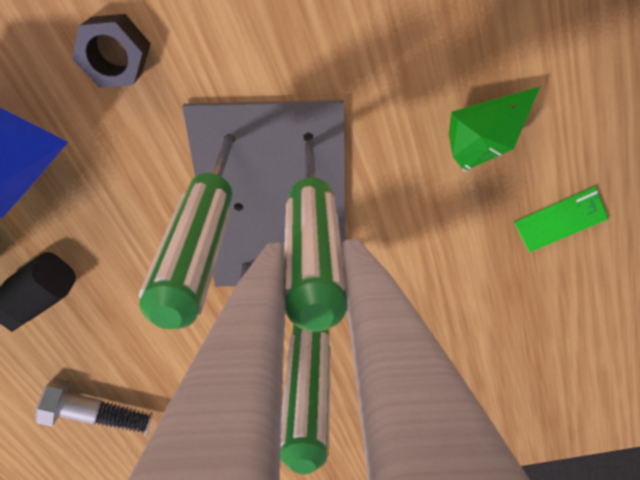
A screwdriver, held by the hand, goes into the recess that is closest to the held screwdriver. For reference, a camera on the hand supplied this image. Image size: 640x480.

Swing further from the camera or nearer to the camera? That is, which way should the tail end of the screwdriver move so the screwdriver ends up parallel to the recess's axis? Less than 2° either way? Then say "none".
further
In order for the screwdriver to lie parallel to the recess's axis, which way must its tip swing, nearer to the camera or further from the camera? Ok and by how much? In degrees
4.5° nearer
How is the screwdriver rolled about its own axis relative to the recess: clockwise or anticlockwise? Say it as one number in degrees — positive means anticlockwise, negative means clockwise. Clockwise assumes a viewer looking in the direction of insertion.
0.0
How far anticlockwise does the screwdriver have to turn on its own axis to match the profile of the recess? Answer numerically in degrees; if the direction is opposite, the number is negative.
0.0
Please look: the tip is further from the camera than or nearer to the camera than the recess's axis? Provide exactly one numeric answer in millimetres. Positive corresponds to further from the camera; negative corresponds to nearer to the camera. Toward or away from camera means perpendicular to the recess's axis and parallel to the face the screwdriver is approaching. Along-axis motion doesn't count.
2.7
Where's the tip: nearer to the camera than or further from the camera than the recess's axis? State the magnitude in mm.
2.7 mm further
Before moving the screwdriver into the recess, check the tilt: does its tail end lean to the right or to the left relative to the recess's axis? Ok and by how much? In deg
3.1° right
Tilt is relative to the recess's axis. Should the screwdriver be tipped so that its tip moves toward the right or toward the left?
Its tip should move toward the right.
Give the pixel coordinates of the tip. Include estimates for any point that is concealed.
x=309, y=145
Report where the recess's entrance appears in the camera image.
x=308, y=137
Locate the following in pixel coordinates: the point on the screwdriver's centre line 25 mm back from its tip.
x=310, y=176
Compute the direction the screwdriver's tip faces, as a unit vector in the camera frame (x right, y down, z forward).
[-0.03, -0.52, 0.85]
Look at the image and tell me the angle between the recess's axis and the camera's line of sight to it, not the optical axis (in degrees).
25.6
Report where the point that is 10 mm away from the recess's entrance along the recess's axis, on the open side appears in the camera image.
x=307, y=150
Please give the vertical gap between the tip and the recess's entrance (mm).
0.3
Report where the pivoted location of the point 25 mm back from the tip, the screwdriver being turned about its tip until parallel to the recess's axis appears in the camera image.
x=305, y=181
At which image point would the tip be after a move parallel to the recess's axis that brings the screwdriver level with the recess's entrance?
x=309, y=144
